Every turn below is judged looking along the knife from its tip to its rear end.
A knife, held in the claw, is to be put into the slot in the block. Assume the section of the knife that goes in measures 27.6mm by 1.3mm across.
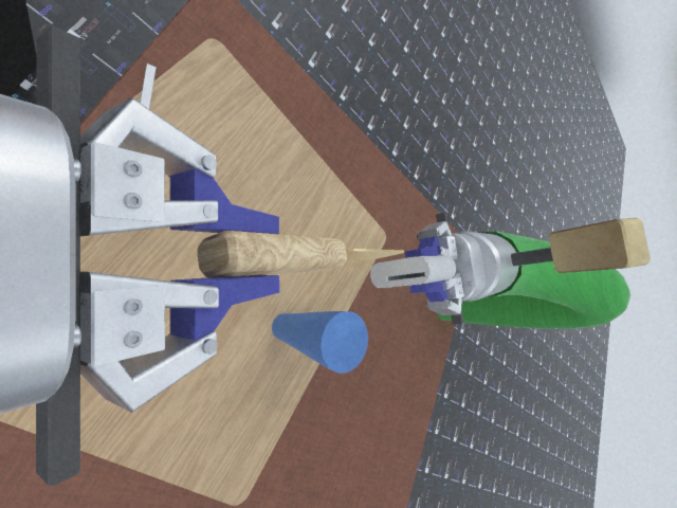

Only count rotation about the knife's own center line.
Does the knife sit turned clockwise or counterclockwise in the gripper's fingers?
clockwise
